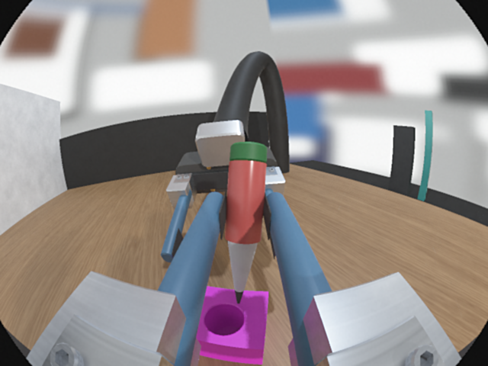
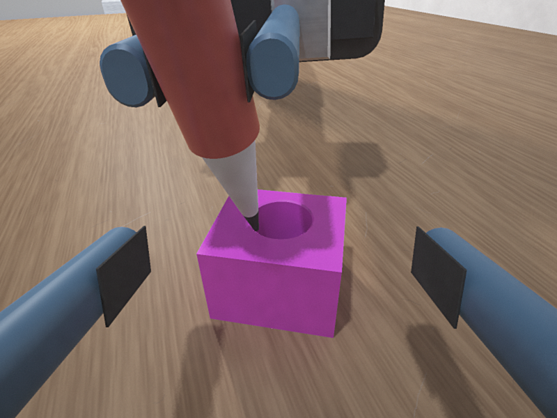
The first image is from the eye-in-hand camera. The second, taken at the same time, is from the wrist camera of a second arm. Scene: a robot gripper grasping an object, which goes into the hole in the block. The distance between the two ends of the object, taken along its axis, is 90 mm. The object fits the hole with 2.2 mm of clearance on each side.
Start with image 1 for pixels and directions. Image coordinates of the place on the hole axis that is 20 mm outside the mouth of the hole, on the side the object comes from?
[218, 299]
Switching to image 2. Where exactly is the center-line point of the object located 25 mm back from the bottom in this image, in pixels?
[239, 180]
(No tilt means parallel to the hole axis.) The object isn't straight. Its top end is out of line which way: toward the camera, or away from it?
toward
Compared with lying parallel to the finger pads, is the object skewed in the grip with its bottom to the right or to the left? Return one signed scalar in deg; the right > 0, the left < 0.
4
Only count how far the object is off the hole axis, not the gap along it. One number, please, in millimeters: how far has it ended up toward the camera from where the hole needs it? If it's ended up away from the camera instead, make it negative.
+9.3 mm
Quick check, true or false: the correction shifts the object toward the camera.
False
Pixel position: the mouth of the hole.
[281, 217]
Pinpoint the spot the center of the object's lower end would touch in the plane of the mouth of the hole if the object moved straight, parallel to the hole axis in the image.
[256, 234]
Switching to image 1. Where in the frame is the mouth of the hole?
[223, 318]
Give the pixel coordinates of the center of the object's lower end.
[238, 303]
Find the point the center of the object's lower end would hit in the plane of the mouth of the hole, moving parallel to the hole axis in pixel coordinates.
[238, 305]
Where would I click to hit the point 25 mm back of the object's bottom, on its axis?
[240, 268]
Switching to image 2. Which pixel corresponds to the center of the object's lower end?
[256, 229]
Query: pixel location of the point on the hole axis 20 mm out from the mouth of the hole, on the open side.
[280, 170]
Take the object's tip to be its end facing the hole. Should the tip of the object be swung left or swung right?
It should be swung left.
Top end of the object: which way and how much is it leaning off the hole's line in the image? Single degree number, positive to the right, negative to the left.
-8°
